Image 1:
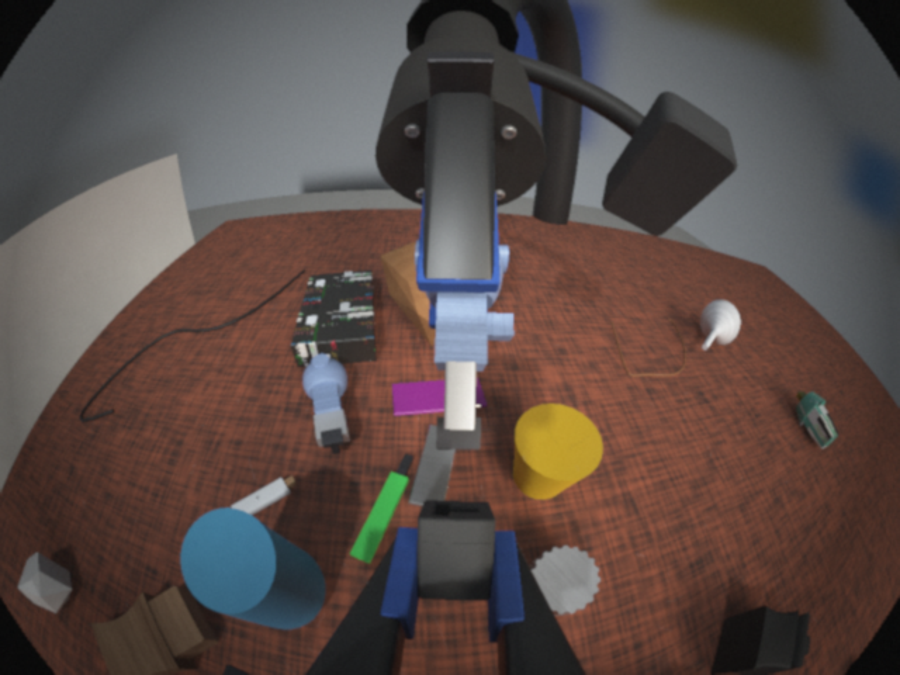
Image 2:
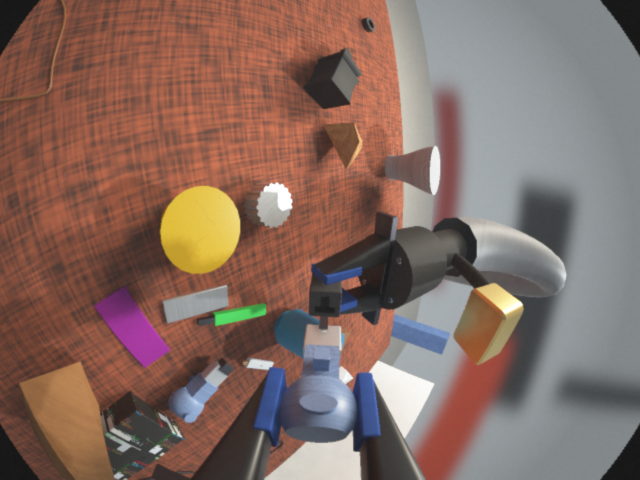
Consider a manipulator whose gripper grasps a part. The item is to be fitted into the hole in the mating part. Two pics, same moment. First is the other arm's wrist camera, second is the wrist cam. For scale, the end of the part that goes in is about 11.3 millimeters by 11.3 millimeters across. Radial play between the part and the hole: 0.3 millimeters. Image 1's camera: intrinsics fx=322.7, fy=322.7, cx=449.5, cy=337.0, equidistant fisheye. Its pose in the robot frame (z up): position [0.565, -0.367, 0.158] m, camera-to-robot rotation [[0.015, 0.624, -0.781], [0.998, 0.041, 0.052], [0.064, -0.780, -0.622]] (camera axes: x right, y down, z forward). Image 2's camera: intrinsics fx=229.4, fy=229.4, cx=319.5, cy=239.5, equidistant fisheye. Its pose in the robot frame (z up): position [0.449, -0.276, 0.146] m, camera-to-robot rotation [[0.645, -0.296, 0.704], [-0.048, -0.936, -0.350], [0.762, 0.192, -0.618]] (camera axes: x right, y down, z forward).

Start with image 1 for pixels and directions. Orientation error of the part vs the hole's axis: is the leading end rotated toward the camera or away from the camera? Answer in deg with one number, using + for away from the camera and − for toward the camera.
0

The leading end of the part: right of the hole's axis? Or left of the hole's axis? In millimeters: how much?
0.0 mm

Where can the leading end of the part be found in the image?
(458, 448)

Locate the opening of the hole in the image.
(456, 509)

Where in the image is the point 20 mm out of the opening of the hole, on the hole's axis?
(458, 437)

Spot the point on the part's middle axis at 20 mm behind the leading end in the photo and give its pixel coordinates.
(460, 374)

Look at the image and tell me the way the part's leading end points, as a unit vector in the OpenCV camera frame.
[-0.03, 0.97, -0.24]

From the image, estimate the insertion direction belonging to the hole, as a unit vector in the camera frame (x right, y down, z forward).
[-0.03, 0.97, -0.24]

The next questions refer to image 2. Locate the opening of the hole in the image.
(324, 304)

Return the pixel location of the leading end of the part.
(323, 323)

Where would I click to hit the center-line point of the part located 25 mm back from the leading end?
(321, 359)

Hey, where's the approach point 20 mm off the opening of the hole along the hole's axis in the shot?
(323, 327)

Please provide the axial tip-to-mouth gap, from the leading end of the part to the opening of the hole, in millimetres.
17.1

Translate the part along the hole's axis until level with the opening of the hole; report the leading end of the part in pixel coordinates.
(324, 304)

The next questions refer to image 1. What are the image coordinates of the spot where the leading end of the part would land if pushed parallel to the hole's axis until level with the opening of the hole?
(456, 509)
